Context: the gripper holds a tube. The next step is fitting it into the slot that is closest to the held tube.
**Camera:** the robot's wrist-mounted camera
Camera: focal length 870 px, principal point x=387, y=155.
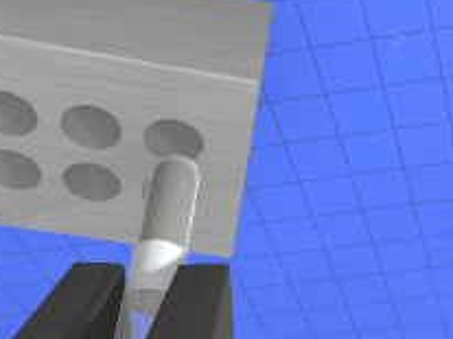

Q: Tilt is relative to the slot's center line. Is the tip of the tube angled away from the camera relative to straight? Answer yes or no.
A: no

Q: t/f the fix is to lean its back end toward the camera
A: true

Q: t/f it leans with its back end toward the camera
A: false

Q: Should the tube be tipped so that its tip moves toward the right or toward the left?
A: Its tip should move toward the right.

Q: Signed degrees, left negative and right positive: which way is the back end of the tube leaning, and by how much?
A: +3°

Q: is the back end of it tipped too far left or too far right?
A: right

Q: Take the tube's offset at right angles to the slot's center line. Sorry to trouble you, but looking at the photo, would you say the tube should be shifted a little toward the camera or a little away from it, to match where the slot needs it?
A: toward

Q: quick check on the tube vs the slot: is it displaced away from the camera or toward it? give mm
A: away from the camera, 4 mm

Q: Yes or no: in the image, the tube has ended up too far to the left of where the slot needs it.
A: No

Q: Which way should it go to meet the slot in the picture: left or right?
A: Left

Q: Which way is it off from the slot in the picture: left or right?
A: Right
